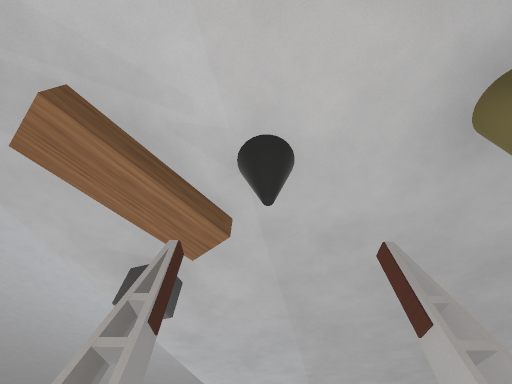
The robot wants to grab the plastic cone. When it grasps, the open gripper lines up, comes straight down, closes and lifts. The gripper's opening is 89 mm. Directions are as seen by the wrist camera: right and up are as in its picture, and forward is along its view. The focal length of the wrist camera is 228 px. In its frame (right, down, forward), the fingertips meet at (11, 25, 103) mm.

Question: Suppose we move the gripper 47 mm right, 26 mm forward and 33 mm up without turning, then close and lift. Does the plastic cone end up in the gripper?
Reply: No

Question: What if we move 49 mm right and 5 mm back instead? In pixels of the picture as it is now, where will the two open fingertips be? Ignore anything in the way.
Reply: (292, 249) and (499, 250)

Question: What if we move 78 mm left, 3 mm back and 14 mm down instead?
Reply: (3, 279) and (204, 281)
